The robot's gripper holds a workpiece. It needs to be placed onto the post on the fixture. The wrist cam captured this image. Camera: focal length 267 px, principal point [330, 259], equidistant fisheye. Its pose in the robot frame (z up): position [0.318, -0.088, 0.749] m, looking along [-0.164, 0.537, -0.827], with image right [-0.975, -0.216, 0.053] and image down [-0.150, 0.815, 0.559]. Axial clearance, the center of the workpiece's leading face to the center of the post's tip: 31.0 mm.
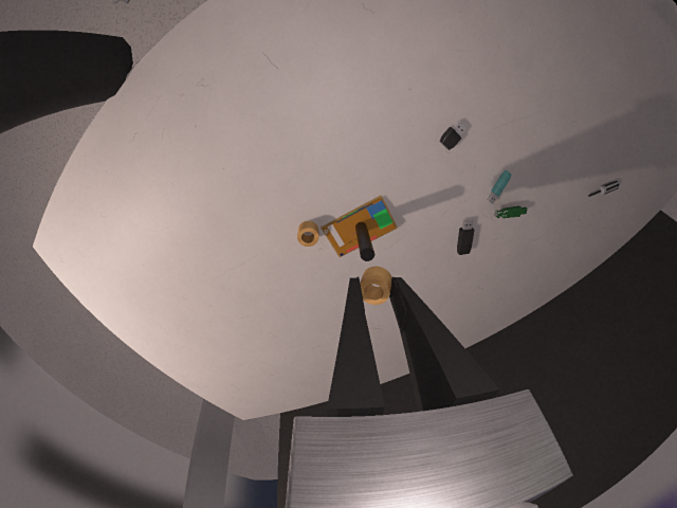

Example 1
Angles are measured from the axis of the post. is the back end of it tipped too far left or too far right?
left
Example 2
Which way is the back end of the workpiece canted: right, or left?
It's canted left.
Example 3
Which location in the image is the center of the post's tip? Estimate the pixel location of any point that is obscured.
[367, 254]
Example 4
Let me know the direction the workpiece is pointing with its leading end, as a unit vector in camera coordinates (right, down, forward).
[0.30, -0.49, 0.82]
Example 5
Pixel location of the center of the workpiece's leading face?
[377, 279]
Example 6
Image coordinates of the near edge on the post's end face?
[365, 248]
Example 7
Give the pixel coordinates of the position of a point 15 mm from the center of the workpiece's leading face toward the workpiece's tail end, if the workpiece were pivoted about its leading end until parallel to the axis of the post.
[380, 290]
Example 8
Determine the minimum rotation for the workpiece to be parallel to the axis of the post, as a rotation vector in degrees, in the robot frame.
[8, -15, -2]
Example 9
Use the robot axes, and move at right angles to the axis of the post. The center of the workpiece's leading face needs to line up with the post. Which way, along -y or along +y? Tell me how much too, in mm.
-y, 4.1 mm
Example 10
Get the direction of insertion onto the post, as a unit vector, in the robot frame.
[-0.10, 0.11, -0.99]
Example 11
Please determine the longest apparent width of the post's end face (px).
15 px
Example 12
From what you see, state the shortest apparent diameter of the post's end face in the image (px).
13 px
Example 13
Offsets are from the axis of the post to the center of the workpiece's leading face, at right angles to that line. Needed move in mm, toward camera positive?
6.4 mm
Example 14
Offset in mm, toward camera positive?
-6.4 mm
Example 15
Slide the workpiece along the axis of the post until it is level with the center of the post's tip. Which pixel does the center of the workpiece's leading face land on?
[372, 260]
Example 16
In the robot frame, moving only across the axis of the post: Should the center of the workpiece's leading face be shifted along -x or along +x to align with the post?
+x
